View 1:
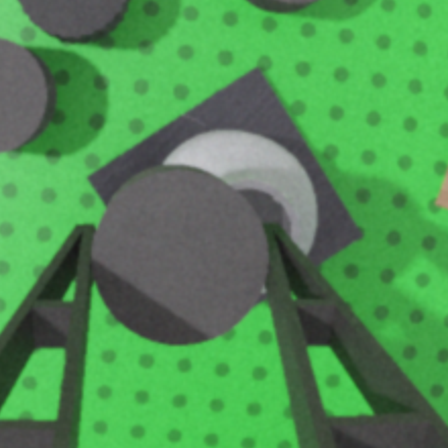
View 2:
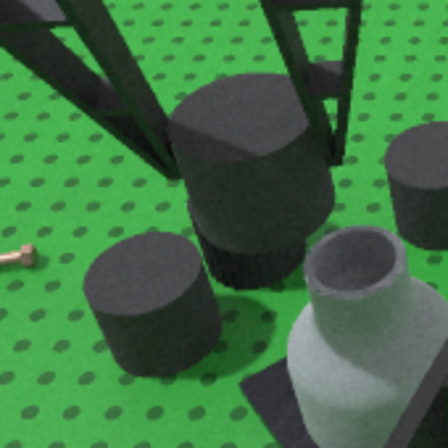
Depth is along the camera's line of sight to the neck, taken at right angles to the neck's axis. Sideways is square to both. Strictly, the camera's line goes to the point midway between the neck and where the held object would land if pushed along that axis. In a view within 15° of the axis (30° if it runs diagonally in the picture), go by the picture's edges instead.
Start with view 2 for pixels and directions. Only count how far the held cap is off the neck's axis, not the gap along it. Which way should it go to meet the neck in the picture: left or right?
Right
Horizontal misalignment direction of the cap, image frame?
left
